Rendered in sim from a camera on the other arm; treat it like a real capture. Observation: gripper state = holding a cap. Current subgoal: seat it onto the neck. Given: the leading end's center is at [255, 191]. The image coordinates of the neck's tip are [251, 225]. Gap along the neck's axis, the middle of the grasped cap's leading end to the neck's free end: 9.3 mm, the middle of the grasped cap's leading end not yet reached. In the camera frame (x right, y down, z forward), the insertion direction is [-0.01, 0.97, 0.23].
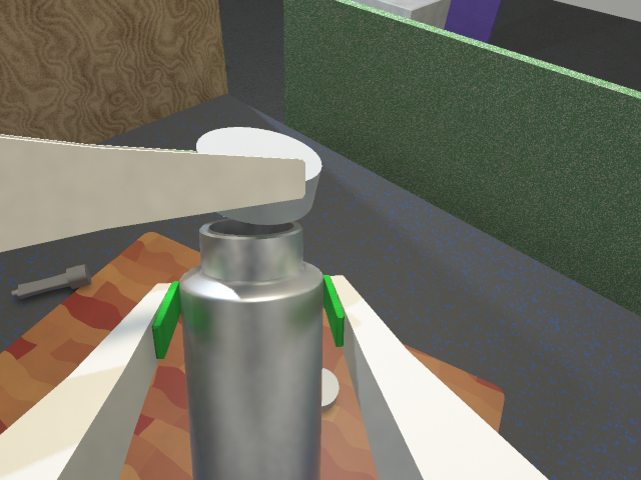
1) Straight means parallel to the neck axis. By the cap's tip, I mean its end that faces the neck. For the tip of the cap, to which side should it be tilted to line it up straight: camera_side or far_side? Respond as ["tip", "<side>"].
["tip", "camera_side"]
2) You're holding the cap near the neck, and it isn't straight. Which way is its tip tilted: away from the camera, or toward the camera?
away
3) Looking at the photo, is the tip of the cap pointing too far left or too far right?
It's pointing too far left.
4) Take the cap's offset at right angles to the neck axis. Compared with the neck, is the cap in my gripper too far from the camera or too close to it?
It's too far from the camera.
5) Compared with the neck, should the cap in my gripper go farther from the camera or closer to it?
It should go closer to the camera.
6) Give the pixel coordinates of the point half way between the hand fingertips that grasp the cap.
[269, 172]
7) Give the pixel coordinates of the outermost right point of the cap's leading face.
[312, 198]
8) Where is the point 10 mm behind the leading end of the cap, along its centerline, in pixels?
[260, 160]
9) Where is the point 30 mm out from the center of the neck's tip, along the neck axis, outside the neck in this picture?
[249, 115]
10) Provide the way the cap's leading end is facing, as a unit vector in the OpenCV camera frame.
[-0.22, 0.79, 0.57]
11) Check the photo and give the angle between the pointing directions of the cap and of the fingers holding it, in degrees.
90 deg
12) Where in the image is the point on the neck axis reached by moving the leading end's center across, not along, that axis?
[251, 193]
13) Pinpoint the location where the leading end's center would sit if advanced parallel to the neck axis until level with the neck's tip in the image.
[256, 223]
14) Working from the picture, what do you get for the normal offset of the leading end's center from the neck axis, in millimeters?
3.2 mm
